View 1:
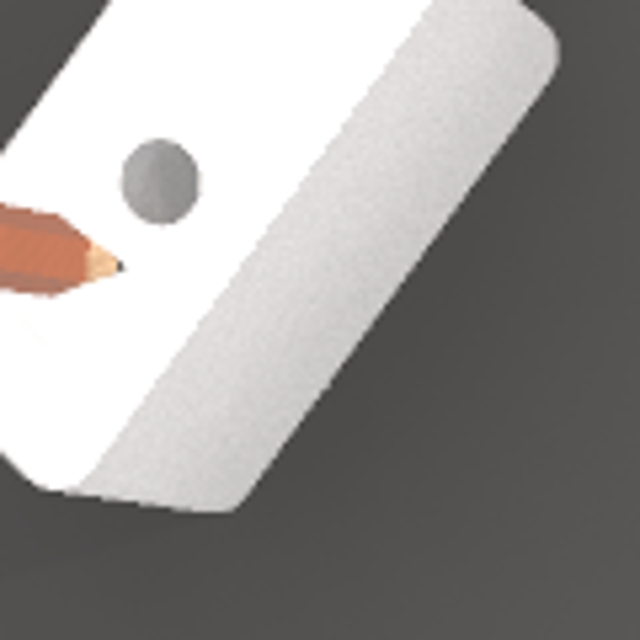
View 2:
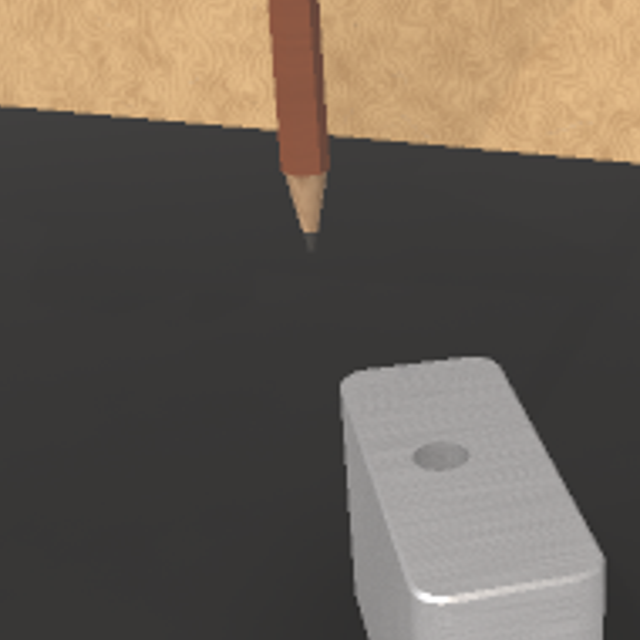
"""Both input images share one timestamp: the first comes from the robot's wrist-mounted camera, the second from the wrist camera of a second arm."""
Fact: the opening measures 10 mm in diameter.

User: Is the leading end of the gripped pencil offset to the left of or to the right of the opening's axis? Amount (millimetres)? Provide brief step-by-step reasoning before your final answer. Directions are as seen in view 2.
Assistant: Leading end at (311, 250), opening at (440, 456)
Gap along the axis ≈ 40.2 mm
Pushed straight in, it lands at (328, 462)
Its miss has a component of 112.6 px to the left
Scale that way ≈ 5.79 px/mm
Offset = 112.6 / 5.79 = 19.4 mm
=> left, 19.4 mm
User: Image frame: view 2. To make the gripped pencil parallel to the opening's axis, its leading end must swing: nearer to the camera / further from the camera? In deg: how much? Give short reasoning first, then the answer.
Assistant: If it were straight, the gripped pencil would be seen about 67° from end-on
It's seen about 72° from end-on
Its tail end leans 72 - 67 = 5° further from the camera, so its leading end points nearer to the camera
=> further, 5 degrees
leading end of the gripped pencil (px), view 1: (123, 267)
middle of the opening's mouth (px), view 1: (159, 181)
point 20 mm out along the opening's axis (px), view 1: (88, 153)
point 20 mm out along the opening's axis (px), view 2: (436, 355)
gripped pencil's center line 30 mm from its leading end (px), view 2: (298, 66)
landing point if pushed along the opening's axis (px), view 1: (271, 314)
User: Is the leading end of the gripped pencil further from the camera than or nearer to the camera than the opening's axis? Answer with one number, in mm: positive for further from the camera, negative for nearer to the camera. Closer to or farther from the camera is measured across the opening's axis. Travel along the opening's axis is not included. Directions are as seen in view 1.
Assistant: -16.8
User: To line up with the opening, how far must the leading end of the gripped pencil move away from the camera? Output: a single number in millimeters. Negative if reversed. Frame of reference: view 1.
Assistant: 16.8
